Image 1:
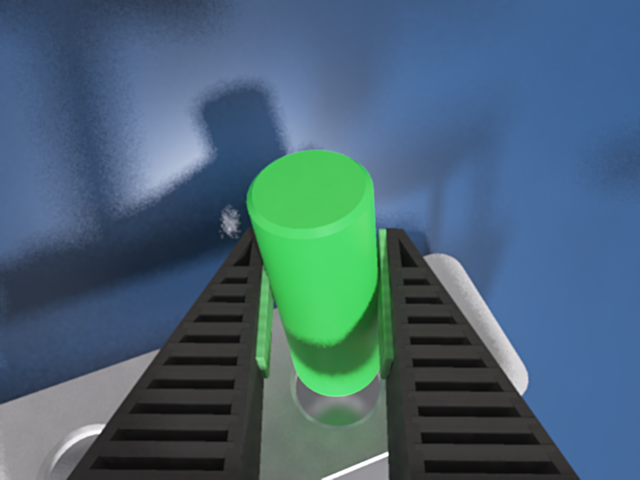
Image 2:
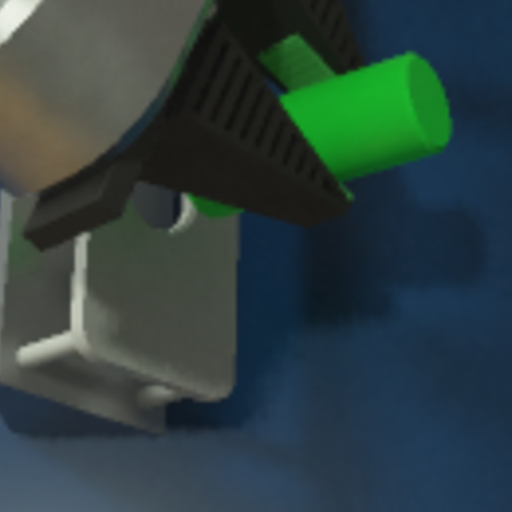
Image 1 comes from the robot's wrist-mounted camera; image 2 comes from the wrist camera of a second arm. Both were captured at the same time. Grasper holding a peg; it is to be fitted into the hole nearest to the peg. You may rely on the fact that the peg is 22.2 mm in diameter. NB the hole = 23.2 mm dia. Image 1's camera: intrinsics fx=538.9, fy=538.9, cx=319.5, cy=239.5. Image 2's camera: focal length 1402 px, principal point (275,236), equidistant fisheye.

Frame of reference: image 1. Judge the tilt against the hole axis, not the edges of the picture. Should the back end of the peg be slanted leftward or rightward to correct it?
It should be slanted rightward.

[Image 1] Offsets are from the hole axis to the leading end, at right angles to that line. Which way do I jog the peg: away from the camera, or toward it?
toward

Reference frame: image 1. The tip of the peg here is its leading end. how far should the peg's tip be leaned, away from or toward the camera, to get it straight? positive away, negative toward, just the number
+7°
